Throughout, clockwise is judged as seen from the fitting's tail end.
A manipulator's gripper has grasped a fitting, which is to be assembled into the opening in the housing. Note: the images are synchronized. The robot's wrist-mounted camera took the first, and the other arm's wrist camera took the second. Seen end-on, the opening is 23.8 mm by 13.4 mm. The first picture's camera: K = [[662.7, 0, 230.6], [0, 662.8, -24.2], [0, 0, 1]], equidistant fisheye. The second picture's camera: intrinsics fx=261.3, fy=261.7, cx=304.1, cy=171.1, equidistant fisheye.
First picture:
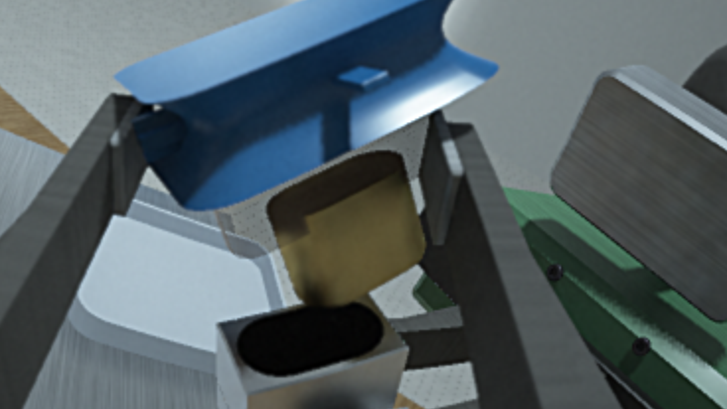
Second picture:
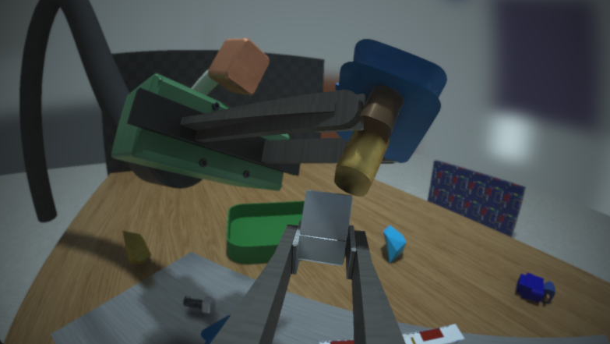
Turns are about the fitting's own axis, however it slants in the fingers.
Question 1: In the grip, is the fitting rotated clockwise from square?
no

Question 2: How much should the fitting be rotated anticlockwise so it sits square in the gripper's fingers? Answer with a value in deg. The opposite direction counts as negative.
-26
